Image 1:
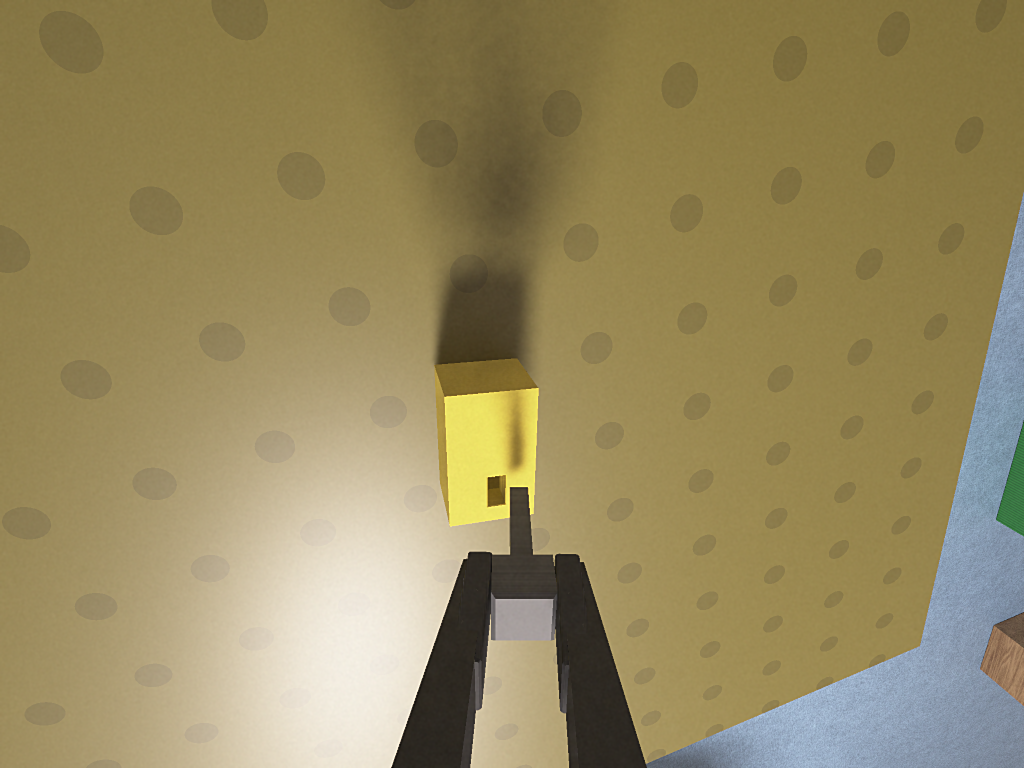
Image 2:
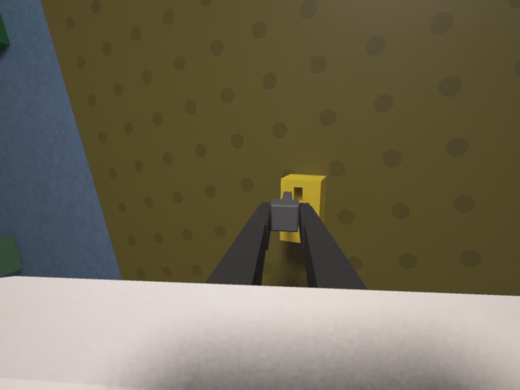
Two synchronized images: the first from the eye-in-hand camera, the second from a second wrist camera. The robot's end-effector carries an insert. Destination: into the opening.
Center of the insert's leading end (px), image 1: (518, 501)
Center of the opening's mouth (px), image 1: (496, 491)
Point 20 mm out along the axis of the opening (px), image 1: (512, 530)
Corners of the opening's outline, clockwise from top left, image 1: (487, 477), (506, 475), (505, 503), (487, 506)
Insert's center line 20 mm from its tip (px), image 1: (520, 544)
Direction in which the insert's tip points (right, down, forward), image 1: [-0.01, -0.40, 0.91]
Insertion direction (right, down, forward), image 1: [-0.25, -0.40, 0.88]
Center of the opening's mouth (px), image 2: (297, 195)
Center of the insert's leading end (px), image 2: (287, 199)
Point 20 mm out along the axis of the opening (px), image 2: (290, 201)
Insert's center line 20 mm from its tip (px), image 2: (286, 206)
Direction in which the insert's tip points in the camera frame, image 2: [0.14, -0.22, 0.97]
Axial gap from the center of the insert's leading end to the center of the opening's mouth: 8.4 mm
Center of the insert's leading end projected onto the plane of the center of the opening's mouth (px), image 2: (291, 196)
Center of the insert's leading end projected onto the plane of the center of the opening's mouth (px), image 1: (511, 485)
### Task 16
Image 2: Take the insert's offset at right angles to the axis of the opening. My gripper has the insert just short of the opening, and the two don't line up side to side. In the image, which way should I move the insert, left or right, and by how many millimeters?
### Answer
Right, 5.1 mm
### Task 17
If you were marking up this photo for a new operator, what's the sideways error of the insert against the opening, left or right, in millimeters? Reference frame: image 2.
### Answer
Left, 5.1 mm
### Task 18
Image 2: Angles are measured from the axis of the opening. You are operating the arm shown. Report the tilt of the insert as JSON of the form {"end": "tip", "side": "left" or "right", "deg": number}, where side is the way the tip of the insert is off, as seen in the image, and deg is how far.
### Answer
{"end": "tip", "side": "left", "deg": 13.6}
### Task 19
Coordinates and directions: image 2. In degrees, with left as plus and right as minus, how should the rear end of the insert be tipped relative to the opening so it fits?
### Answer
+13.6°
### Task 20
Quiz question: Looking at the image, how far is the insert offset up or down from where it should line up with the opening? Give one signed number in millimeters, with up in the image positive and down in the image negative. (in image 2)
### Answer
-1.3 mm
